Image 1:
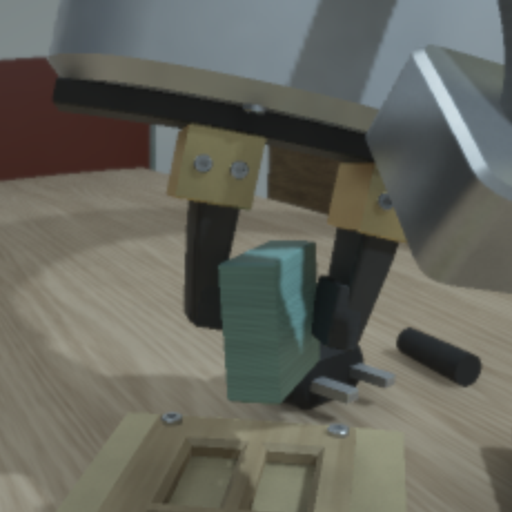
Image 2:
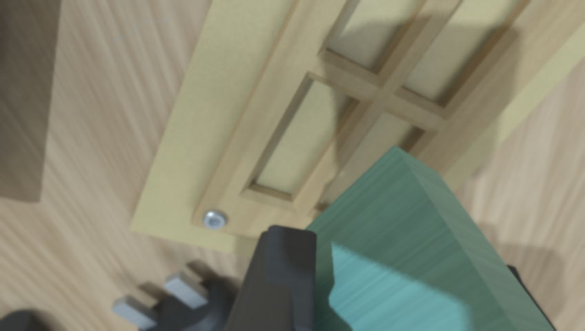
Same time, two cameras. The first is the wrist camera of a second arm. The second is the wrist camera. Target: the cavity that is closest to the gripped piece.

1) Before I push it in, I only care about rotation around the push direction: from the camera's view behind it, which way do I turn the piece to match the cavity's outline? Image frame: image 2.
Counterclockwise
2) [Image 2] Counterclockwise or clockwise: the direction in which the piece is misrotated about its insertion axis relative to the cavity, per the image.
clockwise
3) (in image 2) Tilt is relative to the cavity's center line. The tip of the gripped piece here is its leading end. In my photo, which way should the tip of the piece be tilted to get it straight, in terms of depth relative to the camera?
Away from the camera
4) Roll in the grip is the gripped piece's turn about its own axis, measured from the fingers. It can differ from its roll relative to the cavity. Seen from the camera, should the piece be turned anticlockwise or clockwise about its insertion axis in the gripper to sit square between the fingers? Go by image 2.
Anticlockwise
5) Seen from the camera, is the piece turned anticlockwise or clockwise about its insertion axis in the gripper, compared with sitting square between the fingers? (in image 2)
Clockwise
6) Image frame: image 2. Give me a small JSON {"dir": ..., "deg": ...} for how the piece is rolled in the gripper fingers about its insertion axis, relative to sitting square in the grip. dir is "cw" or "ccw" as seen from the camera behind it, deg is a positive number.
{"dir": "cw", "deg": 28.6}
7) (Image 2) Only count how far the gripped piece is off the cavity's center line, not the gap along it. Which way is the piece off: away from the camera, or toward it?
toward
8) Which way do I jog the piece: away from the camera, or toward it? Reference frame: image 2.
away
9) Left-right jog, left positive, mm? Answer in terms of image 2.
5.6 mm
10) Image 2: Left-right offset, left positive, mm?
-5.6 mm
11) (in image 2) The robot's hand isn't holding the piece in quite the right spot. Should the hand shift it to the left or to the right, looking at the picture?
It should shift it to the left.
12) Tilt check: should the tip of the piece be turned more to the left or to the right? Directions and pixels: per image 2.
right
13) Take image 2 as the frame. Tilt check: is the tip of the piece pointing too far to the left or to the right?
left
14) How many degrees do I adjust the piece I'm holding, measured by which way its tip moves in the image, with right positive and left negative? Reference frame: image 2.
1.7°
